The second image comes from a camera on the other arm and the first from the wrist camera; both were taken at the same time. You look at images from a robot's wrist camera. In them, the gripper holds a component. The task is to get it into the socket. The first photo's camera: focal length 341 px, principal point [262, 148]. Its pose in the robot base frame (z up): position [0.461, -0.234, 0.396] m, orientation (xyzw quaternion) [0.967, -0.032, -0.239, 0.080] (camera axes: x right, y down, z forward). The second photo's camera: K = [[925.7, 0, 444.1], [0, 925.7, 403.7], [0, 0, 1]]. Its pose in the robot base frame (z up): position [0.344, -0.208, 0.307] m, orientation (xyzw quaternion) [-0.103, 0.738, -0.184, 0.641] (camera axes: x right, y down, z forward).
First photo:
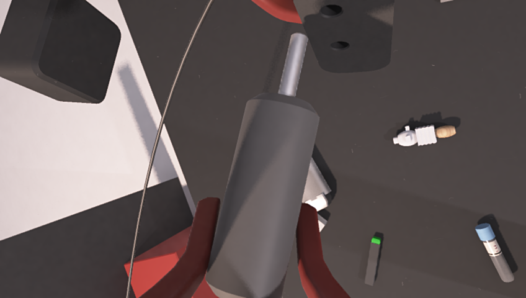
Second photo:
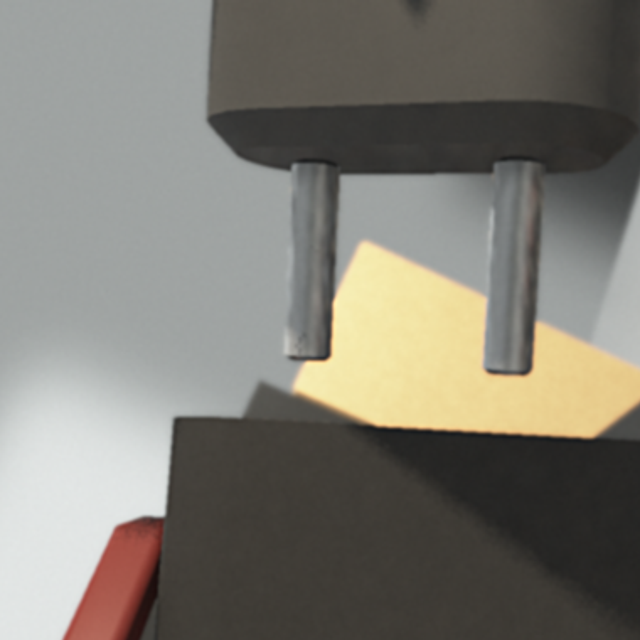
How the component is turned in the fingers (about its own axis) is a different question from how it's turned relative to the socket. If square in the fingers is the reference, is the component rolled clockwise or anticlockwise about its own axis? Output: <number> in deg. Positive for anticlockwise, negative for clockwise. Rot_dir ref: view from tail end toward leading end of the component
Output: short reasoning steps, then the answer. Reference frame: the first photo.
Across its leading end, its midline runs from [288, 48] to [303, 51]
Square in the fingers, that would run from [288, 48] to [303, 51]
So it's rolled about 0°
Answer: 0
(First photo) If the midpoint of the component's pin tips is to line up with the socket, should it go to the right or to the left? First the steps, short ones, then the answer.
Leading end at [296, 50], socket at [335, 30]
Gap along the axis ≈ 5.0 mm
Pushed straight in, it lands at [296, 34]
Its miss has a component of 38.7 px to the left
Scale that way ≈ 3.58 px/mm
Offset = 38.7 / 3.58 = 10.8 mm
Answer: right
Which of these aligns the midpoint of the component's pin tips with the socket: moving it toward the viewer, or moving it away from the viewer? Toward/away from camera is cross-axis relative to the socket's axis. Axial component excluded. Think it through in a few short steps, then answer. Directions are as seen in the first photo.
The first photo: leading end at [296, 50], socket at [335, 30]
The second photo: leading end at [403, 367], socket at [408, 432]
Let g be the gap along the axis, d the offset away from the first photo's camera, and s the offset to the right in the first photo
s ≈ -10.8 mm
In the first photo it looks 4.9 mm out along the axis: 0.88 g + 0.48 d + 0.03 s = 4.9
In the second photo it looks -0.8 mm across the axis (right is positive): 0.97 d + 0.23 s = -0.8
Solving: g = 5.0 mm, d = 1.7 mm
Answer: toward
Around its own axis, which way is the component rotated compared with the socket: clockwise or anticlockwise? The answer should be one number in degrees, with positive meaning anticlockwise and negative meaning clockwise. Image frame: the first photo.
-20
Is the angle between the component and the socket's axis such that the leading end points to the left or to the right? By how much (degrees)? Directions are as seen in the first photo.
10 deg right
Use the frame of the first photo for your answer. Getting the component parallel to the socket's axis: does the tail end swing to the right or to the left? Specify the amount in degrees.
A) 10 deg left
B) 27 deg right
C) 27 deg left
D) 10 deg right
D
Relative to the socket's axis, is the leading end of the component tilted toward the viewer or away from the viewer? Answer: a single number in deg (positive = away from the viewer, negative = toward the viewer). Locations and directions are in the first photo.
-2
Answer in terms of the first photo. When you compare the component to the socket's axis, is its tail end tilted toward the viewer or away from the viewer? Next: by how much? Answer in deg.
2 deg away
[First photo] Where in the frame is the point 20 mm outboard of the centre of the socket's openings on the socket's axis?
[333, 99]
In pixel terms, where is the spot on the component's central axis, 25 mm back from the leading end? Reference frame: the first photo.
[276, 135]
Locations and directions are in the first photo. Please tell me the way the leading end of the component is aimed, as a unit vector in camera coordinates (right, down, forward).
[0.22, -0.97, 0.11]
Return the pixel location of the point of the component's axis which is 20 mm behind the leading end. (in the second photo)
[415, 136]
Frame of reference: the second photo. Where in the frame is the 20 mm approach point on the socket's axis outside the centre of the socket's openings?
[420, 235]
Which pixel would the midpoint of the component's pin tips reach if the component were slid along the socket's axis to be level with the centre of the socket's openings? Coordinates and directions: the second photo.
[400, 424]
